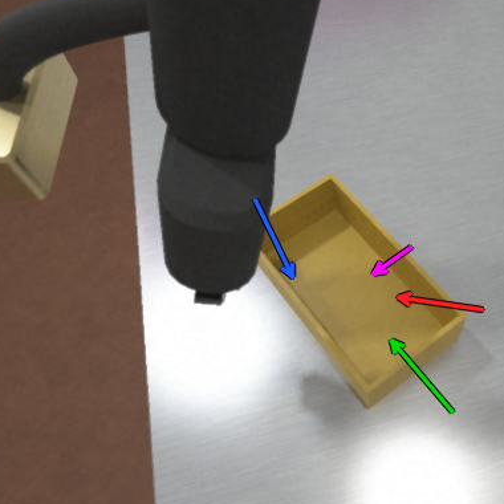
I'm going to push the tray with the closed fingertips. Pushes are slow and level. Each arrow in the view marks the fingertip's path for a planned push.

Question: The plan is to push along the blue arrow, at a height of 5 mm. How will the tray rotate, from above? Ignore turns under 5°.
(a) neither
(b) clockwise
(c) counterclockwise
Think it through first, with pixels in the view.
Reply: The push goes from (255, 200) to (292, 276).
In the view, it goes mostly down.
The center of mass is at (350, 288). Projected to the push's height, it's at (351, 294).
The push's line passes left of the center of mass.
Pushing down, left of the center of mass, turns it counterclockwise.
Answer: c
